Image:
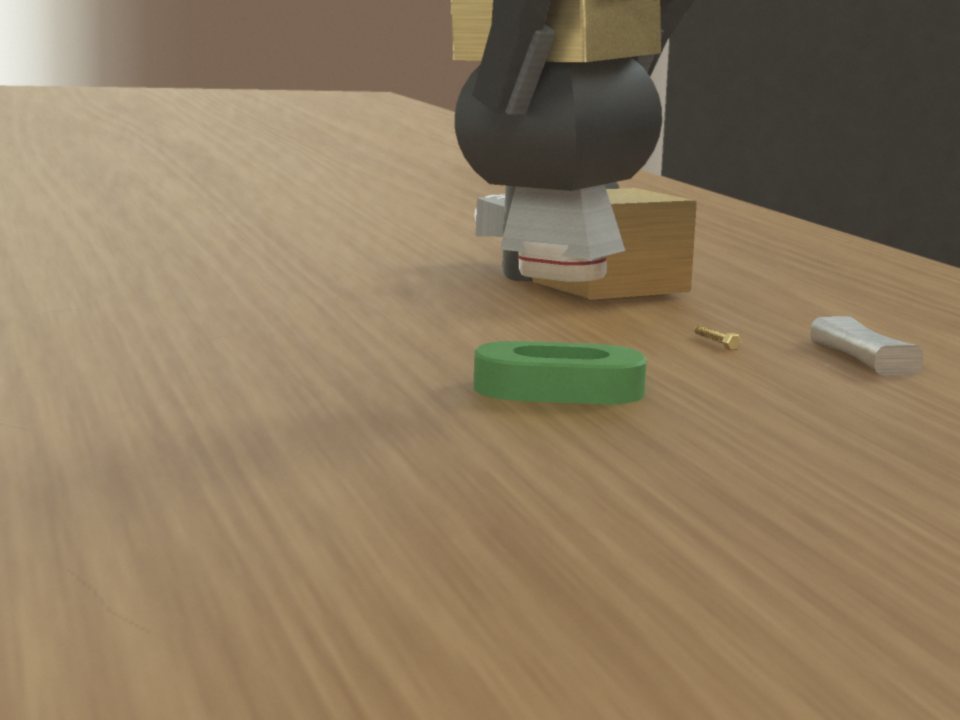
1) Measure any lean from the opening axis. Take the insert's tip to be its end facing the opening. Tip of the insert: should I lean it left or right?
Left.
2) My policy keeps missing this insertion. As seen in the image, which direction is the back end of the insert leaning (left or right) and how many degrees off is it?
Left, 4 degrees
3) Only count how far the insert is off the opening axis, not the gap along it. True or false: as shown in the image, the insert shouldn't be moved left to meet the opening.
True
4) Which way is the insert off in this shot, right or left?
It's off to the left.
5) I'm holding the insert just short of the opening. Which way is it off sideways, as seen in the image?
Left.
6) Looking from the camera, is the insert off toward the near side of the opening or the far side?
Far side
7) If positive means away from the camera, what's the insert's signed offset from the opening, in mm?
+4.8 mm
